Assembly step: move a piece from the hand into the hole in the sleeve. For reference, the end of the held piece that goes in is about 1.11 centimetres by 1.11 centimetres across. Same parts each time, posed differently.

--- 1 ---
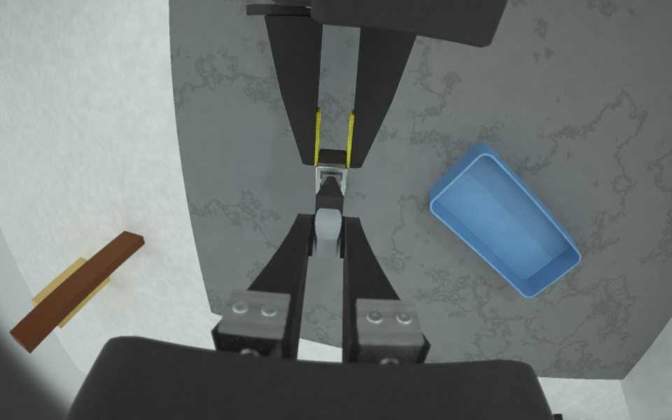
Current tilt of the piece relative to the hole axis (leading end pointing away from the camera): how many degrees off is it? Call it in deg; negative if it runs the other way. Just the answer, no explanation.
0

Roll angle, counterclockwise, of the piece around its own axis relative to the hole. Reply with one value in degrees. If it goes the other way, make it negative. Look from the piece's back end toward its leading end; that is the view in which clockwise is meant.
0

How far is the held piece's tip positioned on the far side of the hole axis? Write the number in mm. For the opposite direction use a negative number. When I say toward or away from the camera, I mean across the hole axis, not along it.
0.1
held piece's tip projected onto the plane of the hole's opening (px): [331, 181]
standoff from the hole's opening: 1.2 mm

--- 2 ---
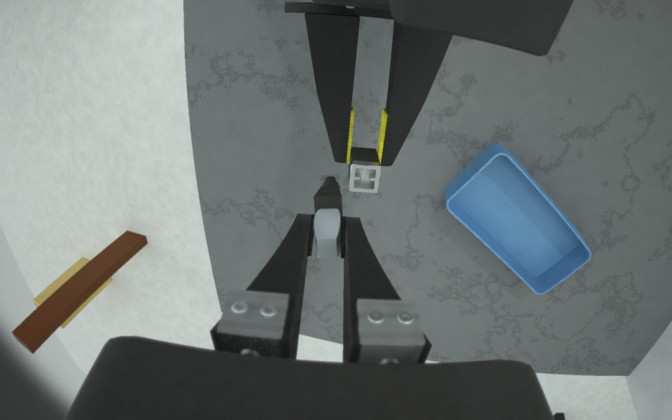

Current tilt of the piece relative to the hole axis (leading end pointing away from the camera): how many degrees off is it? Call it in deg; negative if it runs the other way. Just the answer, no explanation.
0

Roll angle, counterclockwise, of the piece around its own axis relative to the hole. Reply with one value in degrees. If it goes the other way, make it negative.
7
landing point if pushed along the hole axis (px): [331, 179]
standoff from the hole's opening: 5.0 mm

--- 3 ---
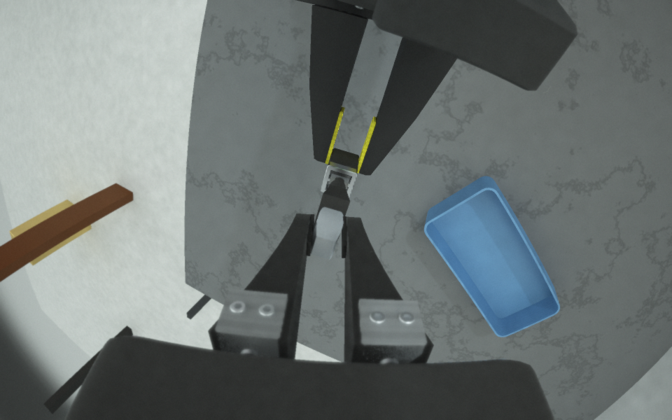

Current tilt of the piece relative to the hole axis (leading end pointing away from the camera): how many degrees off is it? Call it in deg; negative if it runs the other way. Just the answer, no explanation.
0

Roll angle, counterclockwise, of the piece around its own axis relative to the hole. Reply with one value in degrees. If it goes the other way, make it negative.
0

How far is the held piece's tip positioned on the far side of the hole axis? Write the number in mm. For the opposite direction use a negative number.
0.6
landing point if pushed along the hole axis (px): [338, 183]
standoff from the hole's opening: 0.2 mm

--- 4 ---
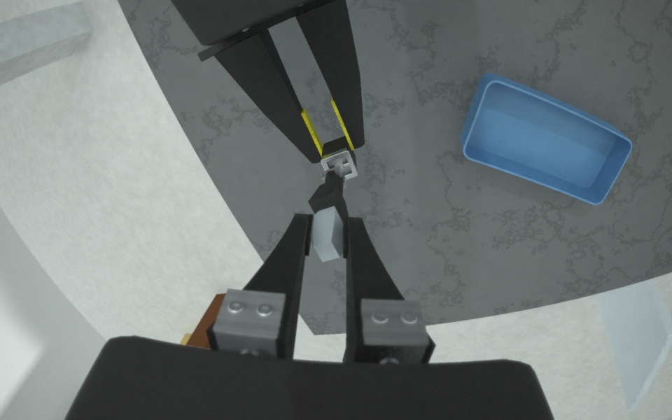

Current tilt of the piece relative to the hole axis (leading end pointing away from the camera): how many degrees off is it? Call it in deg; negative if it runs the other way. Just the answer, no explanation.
-6

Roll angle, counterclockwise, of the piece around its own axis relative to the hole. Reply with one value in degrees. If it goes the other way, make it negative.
1

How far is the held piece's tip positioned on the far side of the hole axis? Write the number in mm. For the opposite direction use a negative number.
-0.2
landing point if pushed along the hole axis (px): [335, 167]
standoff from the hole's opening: 12.4 mm

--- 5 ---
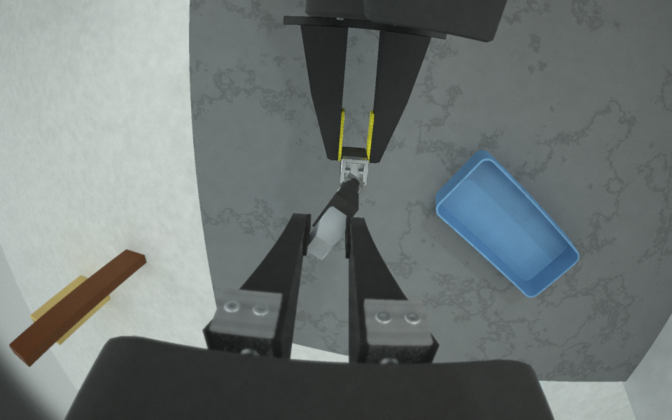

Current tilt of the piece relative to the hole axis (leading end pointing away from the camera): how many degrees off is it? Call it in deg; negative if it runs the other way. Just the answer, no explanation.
-2

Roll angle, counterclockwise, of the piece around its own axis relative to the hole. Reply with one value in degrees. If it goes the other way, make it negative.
-29

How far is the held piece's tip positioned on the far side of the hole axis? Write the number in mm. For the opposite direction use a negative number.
-3.2
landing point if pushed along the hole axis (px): [351, 168]
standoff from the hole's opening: 30.1 mm

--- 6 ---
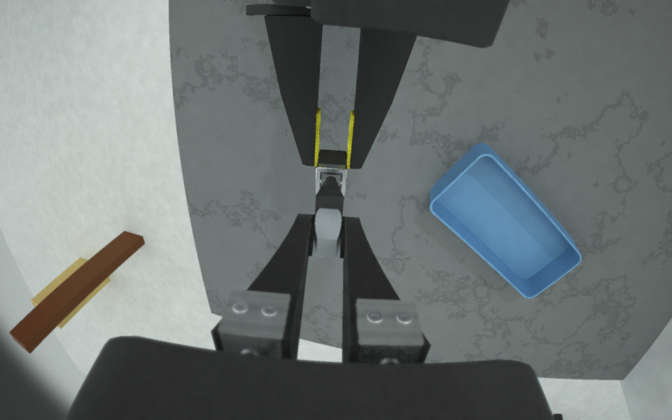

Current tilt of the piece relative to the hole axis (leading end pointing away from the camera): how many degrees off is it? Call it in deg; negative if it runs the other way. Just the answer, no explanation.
0

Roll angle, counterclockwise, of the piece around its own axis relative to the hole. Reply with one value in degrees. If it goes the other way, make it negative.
0

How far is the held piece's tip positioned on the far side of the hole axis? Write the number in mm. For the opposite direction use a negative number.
0.0
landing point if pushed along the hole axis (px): [330, 182]
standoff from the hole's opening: 0.1 mm

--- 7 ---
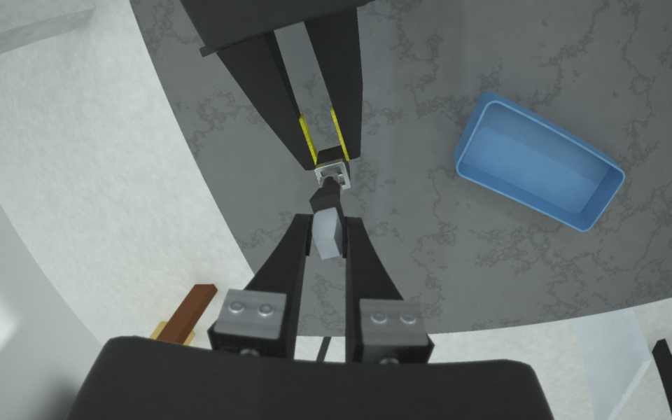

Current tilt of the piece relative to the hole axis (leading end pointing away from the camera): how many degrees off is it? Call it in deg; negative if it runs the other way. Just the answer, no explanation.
0

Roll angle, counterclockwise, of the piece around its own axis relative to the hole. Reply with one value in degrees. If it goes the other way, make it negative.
0

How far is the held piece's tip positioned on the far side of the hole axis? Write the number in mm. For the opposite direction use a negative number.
-0.3
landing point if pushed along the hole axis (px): [331, 178]
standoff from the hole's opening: 6.8 mm
